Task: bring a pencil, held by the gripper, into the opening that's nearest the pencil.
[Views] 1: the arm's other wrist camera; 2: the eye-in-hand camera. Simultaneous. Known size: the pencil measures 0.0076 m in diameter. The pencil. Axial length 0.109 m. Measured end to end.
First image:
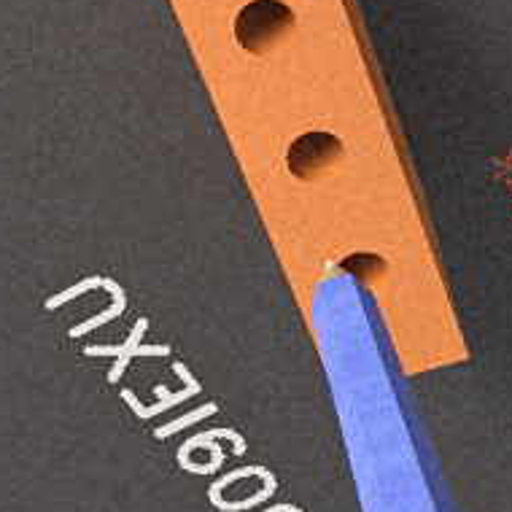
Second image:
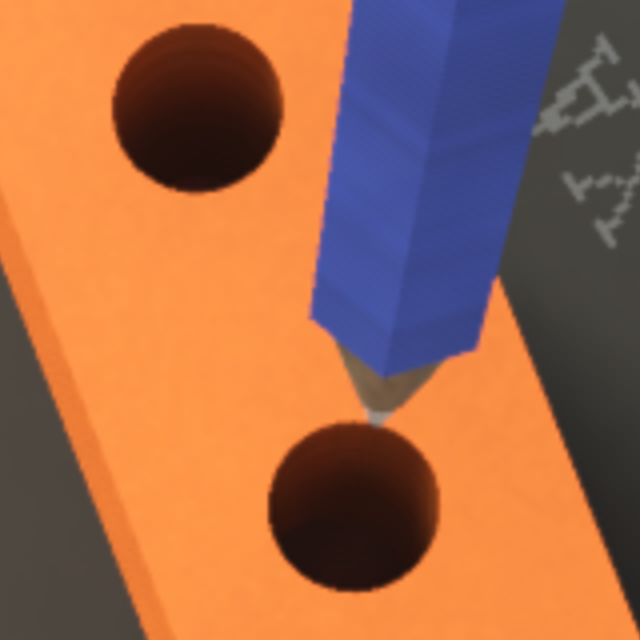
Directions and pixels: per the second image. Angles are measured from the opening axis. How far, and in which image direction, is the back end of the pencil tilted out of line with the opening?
2° to the right
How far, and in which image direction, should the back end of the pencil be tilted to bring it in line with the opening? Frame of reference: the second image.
2° to the left
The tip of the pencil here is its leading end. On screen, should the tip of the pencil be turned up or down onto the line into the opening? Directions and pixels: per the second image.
up
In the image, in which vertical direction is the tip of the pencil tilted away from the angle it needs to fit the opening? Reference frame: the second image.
Down
